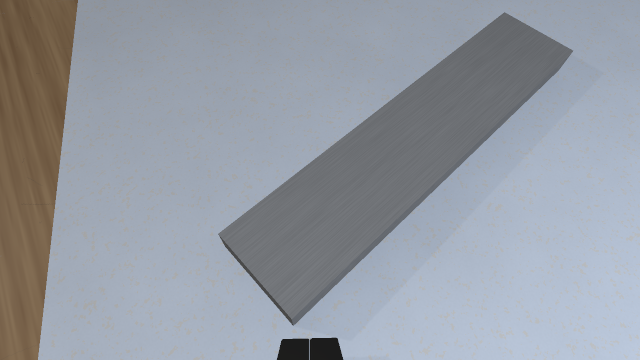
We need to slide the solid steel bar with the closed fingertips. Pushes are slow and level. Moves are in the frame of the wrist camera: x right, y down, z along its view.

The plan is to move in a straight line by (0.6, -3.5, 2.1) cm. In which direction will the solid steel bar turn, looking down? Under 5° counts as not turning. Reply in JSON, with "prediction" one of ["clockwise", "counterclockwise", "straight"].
{"prediction": "clockwise"}
